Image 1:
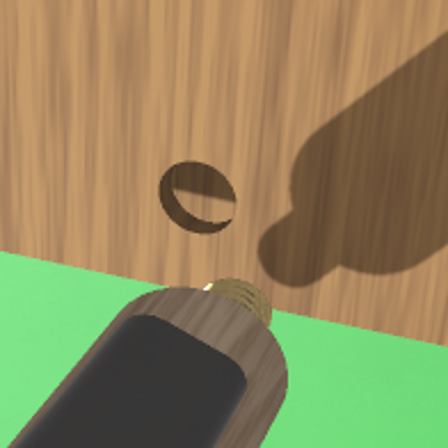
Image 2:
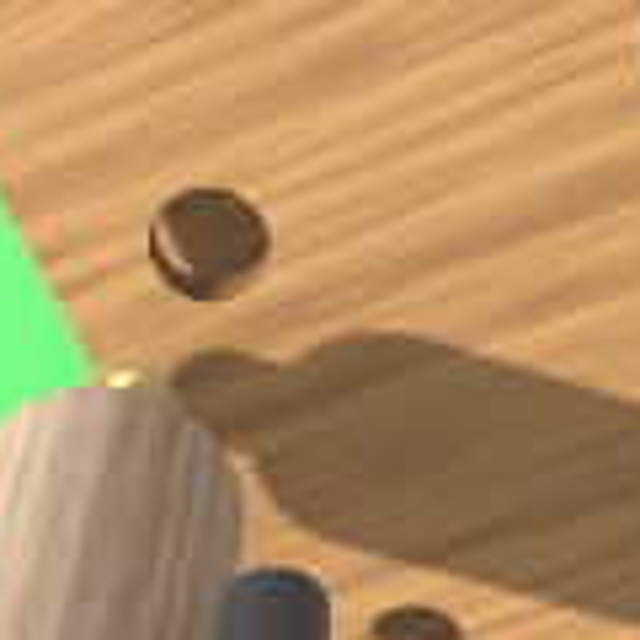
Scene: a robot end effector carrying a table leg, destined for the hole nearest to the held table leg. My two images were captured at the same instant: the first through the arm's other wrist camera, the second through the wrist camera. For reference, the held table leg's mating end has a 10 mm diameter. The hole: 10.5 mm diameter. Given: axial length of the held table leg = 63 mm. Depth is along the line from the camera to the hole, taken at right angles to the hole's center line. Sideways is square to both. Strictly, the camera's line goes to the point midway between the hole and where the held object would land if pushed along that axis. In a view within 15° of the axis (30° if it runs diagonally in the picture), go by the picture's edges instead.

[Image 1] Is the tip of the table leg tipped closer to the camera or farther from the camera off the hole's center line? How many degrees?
0 degrees
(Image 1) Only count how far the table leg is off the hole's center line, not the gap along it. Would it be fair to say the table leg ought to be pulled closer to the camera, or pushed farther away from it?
pulled
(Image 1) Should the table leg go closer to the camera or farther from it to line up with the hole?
Closer
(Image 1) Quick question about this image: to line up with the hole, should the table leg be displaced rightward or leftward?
It should be displaced leftward.
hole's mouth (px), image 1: (197, 198)
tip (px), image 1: (236, 309)
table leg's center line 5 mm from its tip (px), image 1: (224, 327)
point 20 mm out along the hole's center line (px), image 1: (136, 256)
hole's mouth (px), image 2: (209, 245)
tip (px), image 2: (128, 416)
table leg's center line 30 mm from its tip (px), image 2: (83, 615)
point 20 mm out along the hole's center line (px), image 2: (192, 345)
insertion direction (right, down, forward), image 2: [-0.01, -0.53, 0.85]
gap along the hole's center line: 7.6 mm
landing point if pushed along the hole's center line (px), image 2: (136, 377)
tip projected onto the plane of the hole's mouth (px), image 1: (254, 285)
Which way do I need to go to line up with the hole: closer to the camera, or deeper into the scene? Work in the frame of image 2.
Closer to the camera.
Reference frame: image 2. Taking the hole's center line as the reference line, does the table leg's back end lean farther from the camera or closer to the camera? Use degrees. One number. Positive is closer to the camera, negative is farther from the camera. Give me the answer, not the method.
-2
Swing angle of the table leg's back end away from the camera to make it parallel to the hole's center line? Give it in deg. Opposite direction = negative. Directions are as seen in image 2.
-2
